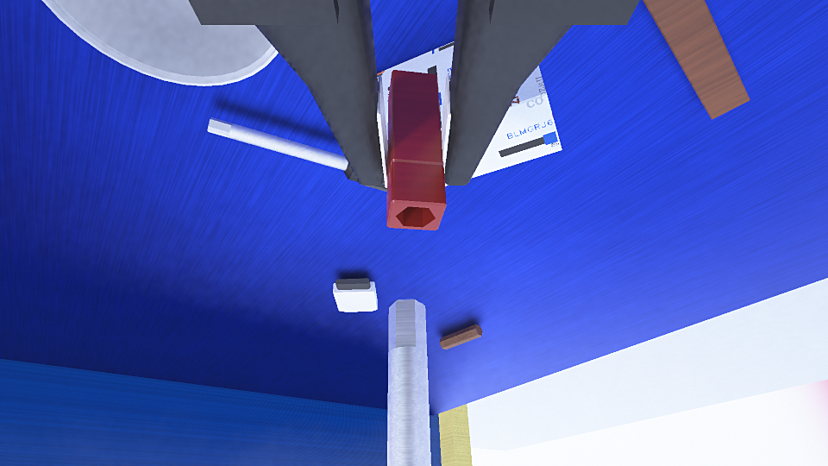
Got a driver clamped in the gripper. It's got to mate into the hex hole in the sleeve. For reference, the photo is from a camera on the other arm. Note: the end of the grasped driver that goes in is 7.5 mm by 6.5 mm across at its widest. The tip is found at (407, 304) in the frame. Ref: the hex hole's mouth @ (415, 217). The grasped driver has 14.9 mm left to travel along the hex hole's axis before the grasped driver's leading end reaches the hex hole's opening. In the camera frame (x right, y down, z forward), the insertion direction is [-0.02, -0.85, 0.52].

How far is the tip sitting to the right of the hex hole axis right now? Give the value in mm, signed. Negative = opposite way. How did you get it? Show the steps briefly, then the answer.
Tip at (407, 304), hex hole at (415, 217)
Gap along the axis ≈ 14.9 mm
Pushed straight in, it lands at (406, 242)
Its miss has a component of 10.1 px left
Scale that way ≈ 4.69 px/mm
Offset = 10.1 / 4.69 = 2.2 mm
=> -2.2

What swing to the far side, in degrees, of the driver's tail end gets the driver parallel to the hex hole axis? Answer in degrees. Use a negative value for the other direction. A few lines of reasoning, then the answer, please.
Tip at (407, 304)
20 mm back along its center line: (408, 406)
If it were straight, that would be at (408, 406)
The difference has a component of 0.1 px to the near side
At about 1.11 px/mm, that's 0.1 / 1.11 = 0.1 mm
Its tail end leans asin(0.1 / 20) = 0° that way
=> 0

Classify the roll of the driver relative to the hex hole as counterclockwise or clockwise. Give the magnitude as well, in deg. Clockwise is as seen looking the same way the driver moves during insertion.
13° counterclockwise

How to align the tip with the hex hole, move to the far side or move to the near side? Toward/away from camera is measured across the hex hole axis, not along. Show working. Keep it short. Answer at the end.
Tip at (407, 304), hex hole at (415, 217)
Gap along the axis ≈ 14.9 mm
Pushed straight in, it lands at (406, 242)
Its miss has a component of 24.8 px to the far side
Scale that way ≈ 2.48 px/mm
Offset = 24.8 / 2.48 = 10.0 mm
=> near side
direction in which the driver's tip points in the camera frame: [-0.02, -0.85, 0.53]
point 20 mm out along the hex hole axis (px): (418, 309)
